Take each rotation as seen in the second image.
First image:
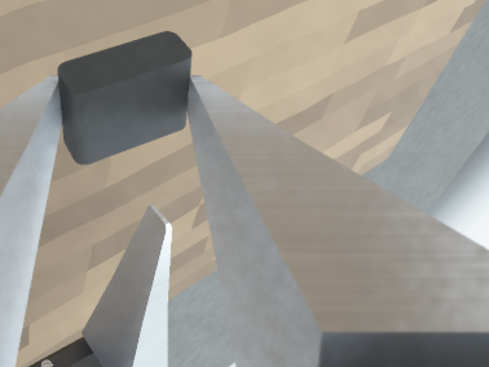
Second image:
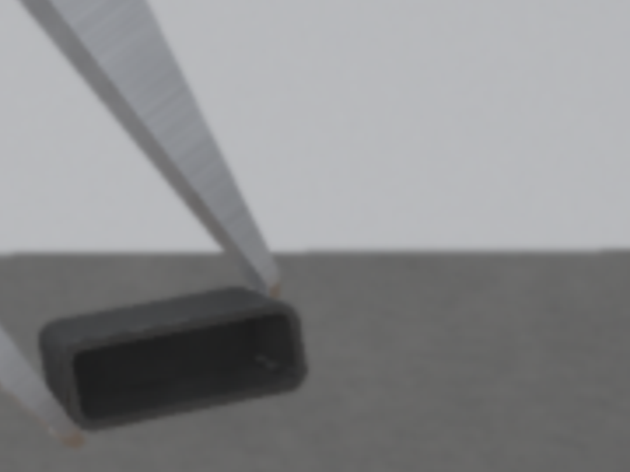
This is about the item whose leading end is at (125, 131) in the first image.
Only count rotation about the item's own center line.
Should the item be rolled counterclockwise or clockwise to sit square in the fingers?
Counterclockwise
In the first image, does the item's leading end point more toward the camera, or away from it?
Away
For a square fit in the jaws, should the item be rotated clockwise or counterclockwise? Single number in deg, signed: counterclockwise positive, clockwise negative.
26
